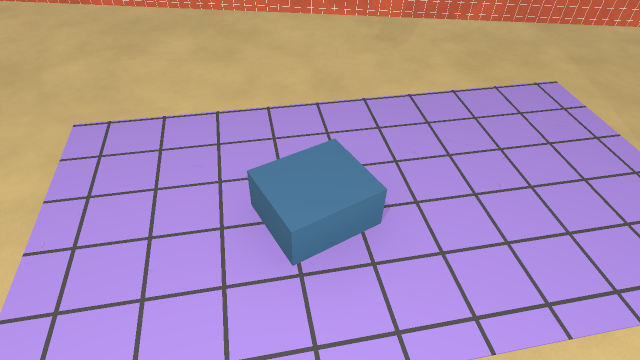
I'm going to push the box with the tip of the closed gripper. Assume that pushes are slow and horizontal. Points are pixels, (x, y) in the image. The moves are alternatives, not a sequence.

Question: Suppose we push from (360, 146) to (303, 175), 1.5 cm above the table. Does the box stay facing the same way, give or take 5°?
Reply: No.

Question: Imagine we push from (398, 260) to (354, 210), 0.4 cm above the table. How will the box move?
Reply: It slides, and turns counterclockwise by about 30° (seen from above).

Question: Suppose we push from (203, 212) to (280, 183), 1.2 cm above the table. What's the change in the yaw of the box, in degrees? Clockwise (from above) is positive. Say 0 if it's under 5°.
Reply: 29

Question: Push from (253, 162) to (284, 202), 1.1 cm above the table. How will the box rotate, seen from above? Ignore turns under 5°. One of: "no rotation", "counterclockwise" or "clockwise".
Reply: counterclockwise

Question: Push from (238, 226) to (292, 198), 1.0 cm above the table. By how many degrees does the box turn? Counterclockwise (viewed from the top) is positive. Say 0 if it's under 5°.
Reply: -12

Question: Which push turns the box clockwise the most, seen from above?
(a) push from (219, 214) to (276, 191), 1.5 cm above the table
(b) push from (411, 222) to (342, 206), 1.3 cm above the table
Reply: (a)

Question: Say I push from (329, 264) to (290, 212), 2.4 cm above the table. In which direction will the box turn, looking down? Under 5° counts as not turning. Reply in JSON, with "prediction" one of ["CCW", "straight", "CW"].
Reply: {"prediction": "CW"}

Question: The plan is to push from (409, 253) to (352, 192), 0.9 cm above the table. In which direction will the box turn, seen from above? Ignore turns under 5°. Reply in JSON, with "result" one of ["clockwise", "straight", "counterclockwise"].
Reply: {"result": "counterclockwise"}

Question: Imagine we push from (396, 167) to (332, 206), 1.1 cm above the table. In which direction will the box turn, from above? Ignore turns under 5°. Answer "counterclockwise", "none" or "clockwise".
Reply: clockwise
